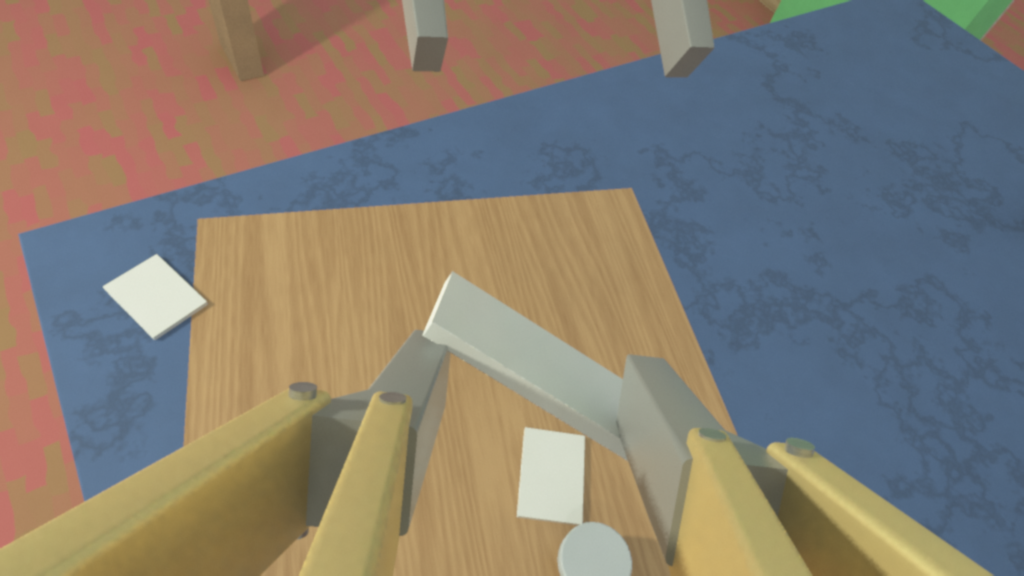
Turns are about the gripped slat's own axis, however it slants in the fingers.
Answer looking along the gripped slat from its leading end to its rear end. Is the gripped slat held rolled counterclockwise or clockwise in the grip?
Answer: Counterclockwise
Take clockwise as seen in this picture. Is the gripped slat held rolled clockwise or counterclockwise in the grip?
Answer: Clockwise
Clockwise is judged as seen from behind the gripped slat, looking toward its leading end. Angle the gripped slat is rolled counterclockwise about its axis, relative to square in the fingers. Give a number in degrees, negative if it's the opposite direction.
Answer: -27
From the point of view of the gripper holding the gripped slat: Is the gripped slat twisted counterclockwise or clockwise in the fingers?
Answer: Clockwise
